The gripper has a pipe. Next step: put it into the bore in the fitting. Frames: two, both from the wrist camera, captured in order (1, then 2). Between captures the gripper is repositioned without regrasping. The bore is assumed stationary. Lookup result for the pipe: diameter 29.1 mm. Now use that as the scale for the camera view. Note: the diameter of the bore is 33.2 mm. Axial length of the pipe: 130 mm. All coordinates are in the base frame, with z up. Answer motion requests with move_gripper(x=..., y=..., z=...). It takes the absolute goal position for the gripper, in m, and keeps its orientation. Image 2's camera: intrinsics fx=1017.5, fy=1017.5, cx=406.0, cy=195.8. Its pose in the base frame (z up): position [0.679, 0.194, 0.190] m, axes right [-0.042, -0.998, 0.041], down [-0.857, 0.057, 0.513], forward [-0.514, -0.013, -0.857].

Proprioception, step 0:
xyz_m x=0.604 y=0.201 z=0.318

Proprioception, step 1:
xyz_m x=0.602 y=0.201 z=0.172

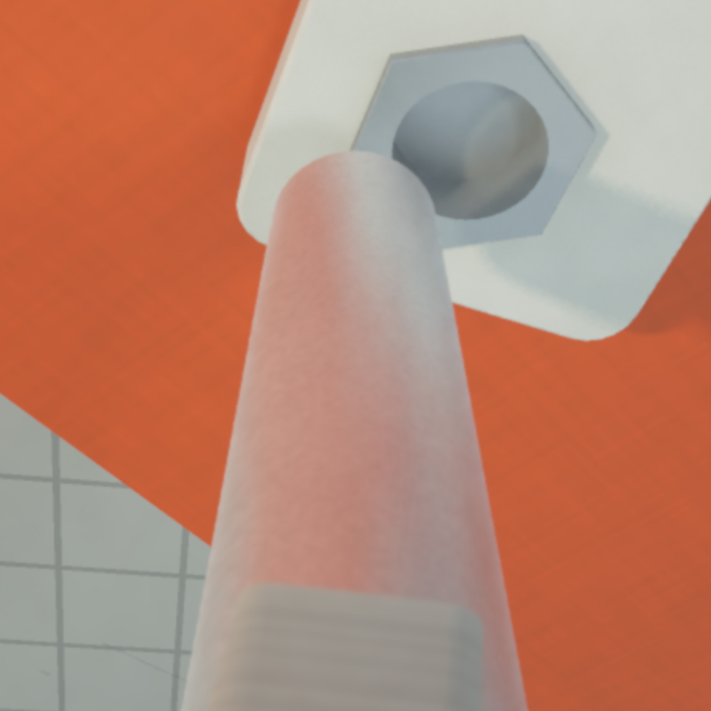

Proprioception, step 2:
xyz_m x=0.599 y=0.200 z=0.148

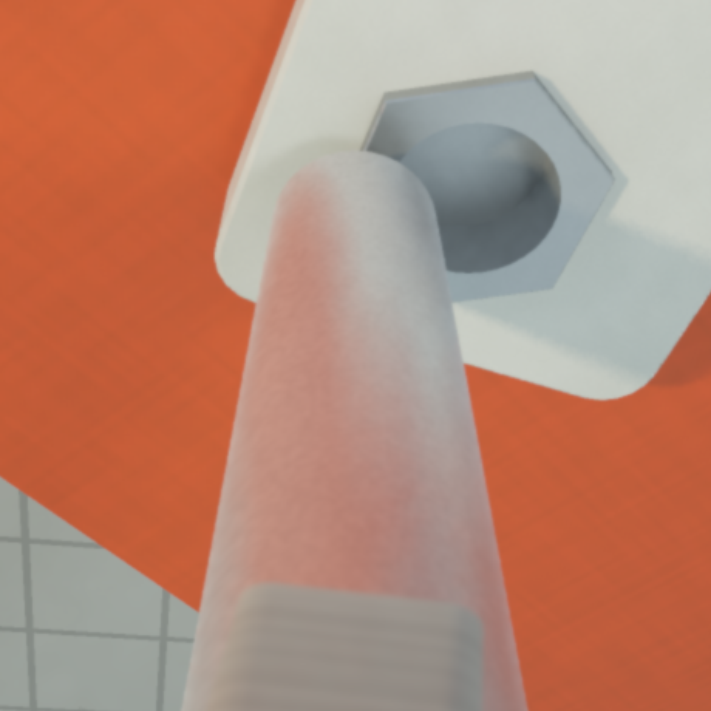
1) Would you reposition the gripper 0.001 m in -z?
move_gripper(x=0.599, y=0.200, z=0.147)
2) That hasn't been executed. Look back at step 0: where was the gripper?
x=0.604 y=0.201 z=0.318
